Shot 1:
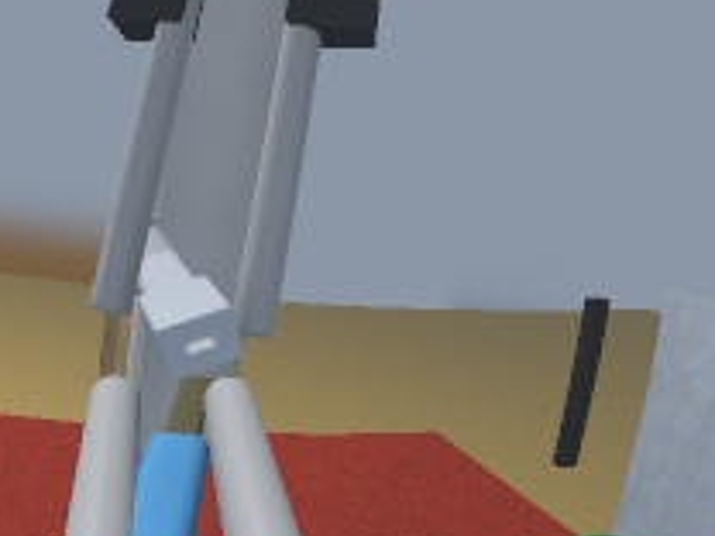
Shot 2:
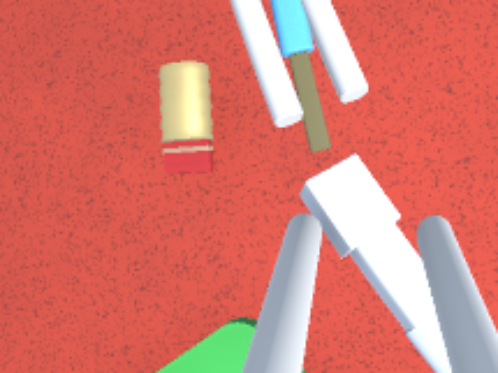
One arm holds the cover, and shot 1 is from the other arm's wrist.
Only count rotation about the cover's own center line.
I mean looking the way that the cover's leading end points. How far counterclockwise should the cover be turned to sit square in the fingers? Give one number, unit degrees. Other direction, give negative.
15.9

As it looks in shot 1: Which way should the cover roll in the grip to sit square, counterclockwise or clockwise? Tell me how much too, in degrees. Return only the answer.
Clockwise, 15.9°

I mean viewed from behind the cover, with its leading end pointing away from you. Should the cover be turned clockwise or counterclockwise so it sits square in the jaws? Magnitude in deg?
Counterclockwise, 15.9°

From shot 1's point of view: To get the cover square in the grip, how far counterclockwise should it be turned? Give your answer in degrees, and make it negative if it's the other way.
-15.9
